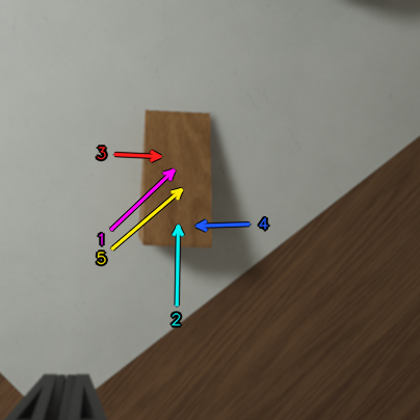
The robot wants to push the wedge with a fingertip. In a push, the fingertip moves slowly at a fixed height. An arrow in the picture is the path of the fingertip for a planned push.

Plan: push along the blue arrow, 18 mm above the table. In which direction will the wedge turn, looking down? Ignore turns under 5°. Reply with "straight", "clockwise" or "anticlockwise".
clockwise
